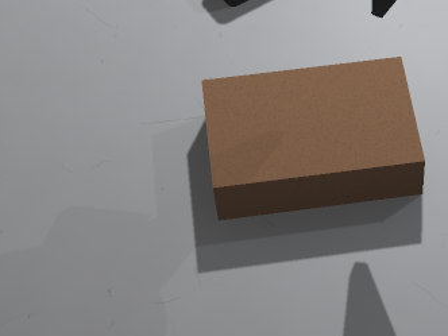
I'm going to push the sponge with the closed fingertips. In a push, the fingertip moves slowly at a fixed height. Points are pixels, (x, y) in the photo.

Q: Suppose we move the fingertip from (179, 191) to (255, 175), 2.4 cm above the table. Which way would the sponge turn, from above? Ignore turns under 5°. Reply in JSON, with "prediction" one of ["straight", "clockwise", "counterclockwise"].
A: {"prediction": "counterclockwise"}
